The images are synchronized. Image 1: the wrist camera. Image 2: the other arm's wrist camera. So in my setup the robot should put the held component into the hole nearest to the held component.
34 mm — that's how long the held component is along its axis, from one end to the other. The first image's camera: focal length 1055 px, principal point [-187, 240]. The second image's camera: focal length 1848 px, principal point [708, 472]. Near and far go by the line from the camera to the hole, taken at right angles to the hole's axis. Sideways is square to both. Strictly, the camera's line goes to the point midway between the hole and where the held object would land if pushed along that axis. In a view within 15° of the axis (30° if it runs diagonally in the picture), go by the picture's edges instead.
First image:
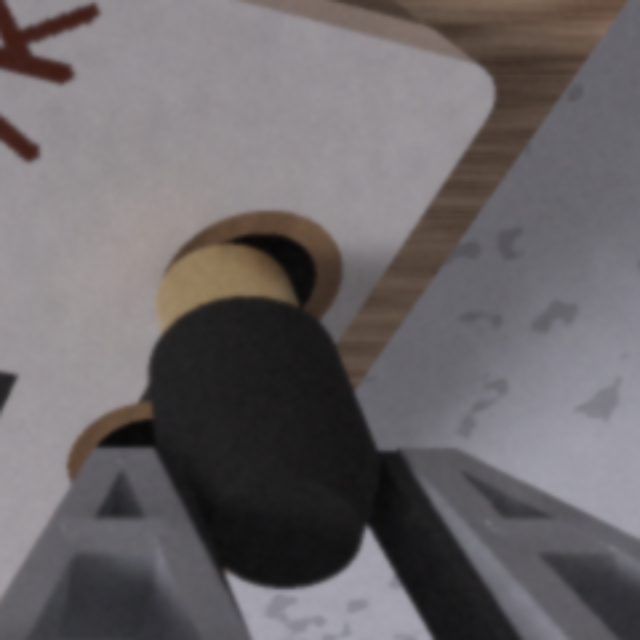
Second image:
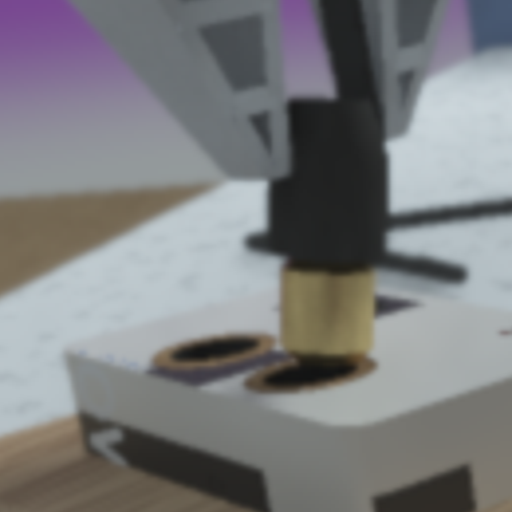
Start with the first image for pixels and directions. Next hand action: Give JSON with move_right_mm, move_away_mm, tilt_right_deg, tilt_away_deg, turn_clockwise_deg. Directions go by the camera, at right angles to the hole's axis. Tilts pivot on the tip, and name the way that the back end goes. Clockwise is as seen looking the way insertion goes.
{"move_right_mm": 2.6, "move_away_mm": 1.9, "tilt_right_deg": 6, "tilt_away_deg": 9, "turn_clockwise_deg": 0}
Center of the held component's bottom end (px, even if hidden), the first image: [220, 290]
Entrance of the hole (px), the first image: [249, 286]
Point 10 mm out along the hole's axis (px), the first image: [285, 349]
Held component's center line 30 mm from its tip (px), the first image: [273, 496]
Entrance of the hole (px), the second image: [310, 373]
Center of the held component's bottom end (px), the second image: [326, 359]
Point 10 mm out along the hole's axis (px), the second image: [298, 300]
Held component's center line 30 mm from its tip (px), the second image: [329, 131]
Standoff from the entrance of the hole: 1 mm
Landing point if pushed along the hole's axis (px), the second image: [327, 366]
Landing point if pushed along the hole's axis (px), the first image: [217, 285]

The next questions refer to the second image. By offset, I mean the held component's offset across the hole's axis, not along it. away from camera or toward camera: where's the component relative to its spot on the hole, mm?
away from camera, 2 mm
